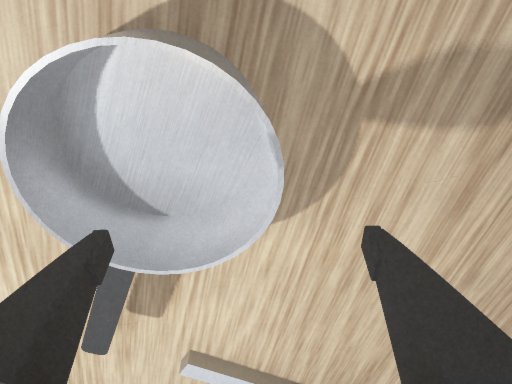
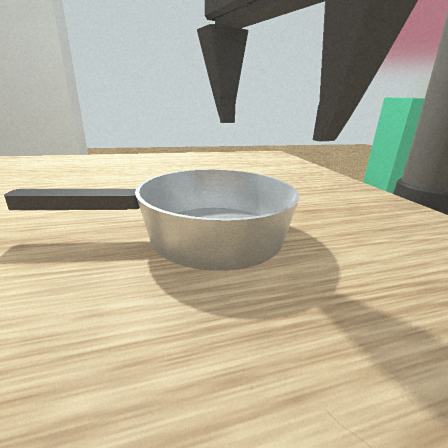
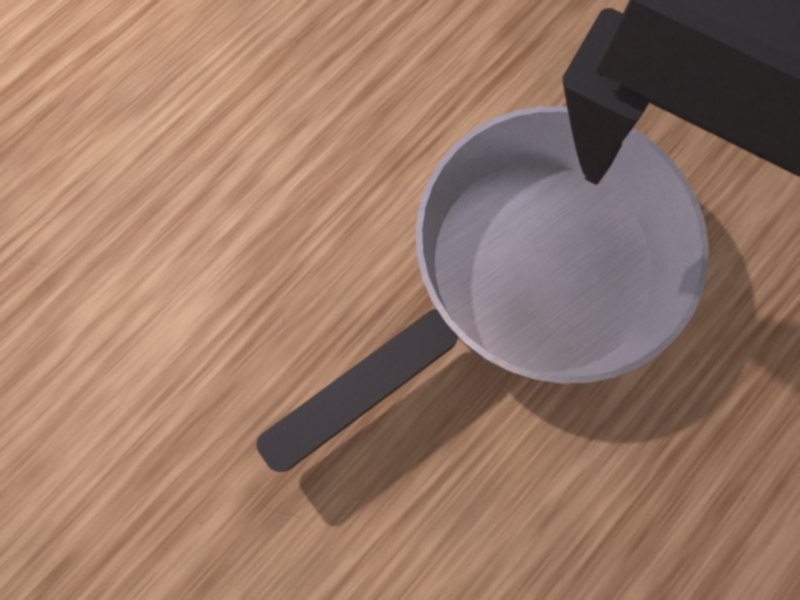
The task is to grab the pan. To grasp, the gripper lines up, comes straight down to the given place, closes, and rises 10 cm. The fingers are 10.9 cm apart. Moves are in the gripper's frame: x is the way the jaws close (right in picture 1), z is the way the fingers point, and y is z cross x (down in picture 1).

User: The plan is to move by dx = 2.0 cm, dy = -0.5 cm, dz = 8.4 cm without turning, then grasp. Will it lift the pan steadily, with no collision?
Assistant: No.

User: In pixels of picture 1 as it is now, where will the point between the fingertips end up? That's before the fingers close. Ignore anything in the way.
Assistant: (274, 134)

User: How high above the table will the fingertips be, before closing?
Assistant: 2.8 cm

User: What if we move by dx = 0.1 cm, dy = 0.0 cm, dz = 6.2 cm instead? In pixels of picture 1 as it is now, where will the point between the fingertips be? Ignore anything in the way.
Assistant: (243, 161)

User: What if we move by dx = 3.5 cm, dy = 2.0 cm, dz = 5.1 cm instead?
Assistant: (304, 201)

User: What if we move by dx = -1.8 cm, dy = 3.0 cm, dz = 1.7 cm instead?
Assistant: (205, 260)
